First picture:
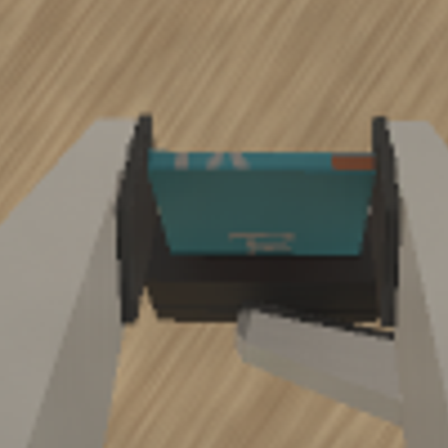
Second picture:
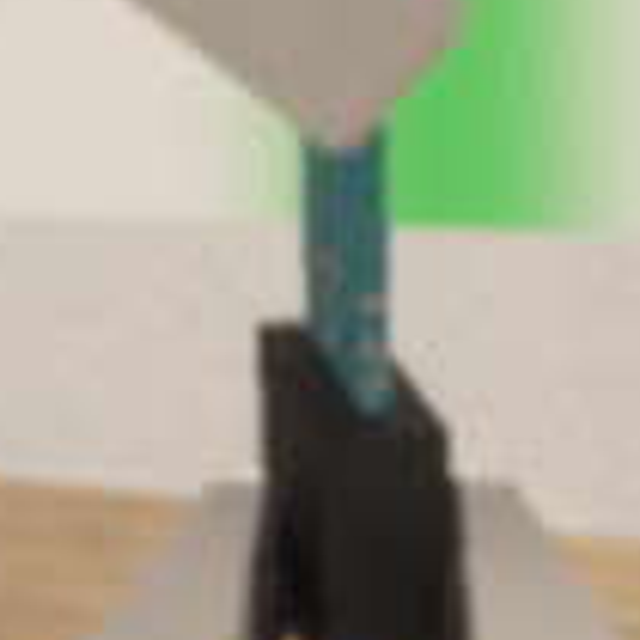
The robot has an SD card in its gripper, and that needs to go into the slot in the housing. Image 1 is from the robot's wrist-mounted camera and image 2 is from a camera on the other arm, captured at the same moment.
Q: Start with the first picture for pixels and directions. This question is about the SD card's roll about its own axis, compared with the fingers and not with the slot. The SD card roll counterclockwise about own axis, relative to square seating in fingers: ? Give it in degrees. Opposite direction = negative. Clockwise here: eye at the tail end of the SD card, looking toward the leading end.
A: 0.0

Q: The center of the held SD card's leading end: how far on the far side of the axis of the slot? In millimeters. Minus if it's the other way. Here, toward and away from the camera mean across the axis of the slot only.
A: 0.1
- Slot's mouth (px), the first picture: (265, 247)
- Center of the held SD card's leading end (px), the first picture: (265, 246)
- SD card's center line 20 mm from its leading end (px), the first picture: (262, 197)
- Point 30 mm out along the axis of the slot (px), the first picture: (261, 168)
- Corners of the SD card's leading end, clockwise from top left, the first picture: (171, 237), (359, 239), (359, 254), (170, 253)
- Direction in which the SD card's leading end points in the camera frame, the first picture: [0.01, 0.42, 0.91]
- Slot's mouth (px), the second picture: (343, 371)
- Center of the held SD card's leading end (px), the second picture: (344, 367)
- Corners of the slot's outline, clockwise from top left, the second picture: (301, 330), (331, 327), (393, 420), (358, 423)
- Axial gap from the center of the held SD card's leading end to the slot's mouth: 0.3 mm
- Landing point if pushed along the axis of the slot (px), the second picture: (344, 371)
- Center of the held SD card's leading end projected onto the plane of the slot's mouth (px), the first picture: (265, 247)

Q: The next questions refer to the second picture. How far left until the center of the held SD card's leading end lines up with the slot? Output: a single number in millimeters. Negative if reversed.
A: 0.1
